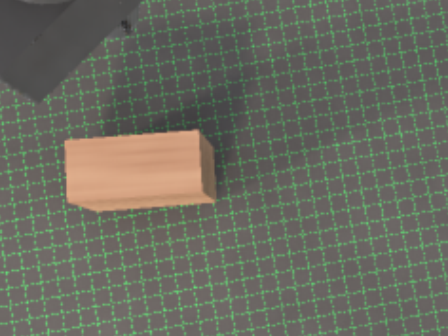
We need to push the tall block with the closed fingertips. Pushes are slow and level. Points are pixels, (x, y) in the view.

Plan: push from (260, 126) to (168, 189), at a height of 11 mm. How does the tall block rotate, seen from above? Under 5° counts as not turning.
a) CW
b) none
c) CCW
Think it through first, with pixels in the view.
In the view, it goes mostly left.
The center of mass is at (144, 173). Projected to the push's height, it's at (152, 177).
The push's line passes below the center of mass.
Pushing left, below the center of mass, turns it clockwise.
Answer: a
